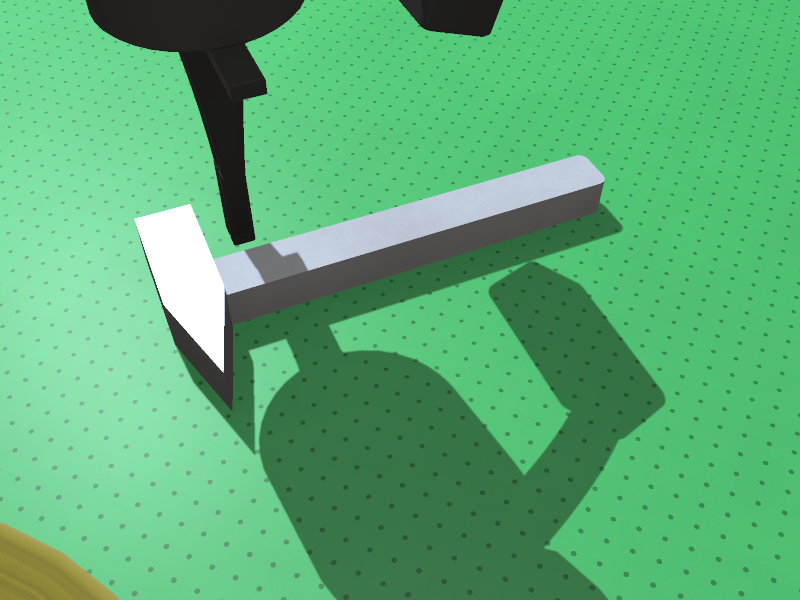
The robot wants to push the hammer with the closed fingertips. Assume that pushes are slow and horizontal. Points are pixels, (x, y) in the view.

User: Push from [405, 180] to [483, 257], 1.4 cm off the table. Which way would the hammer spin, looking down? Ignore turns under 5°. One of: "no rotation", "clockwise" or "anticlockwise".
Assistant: clockwise
